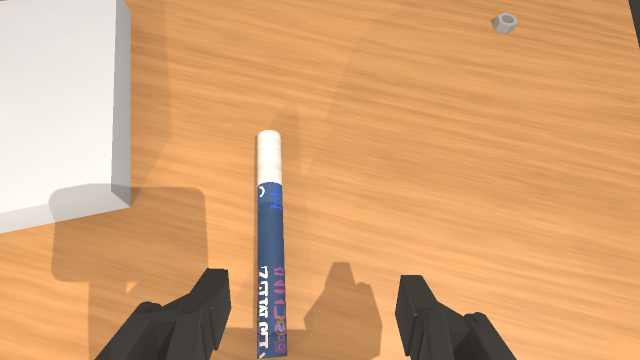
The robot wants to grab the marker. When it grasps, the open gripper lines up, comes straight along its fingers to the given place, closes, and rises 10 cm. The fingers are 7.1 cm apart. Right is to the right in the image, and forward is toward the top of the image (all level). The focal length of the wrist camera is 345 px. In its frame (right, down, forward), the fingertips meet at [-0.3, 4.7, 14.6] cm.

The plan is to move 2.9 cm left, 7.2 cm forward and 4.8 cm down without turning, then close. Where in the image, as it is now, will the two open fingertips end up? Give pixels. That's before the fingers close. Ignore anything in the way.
[213, 183] and [324, 187]

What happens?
It's held firmly, and lifts cleanly.
